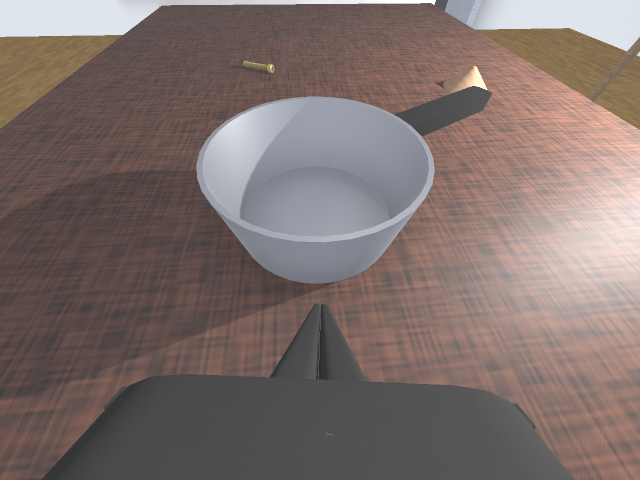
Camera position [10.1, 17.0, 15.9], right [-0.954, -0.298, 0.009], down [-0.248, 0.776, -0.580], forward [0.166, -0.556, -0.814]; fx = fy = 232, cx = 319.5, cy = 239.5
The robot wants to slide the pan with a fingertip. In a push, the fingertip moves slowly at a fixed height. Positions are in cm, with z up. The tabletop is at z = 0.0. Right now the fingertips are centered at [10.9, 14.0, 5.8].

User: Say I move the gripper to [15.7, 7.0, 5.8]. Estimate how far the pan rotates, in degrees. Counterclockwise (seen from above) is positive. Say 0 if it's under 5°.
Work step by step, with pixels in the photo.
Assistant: The push goes from [320, 319] to [281, 189].
In the photo, it goes mostly up.
The center of mass is at [322, 191]. Projected to the push's height, it's at [323, 157].
The push's line passes left of the center of mass.
Pushing up, left of the center of mass, turns it clockwise.
Answer: -16
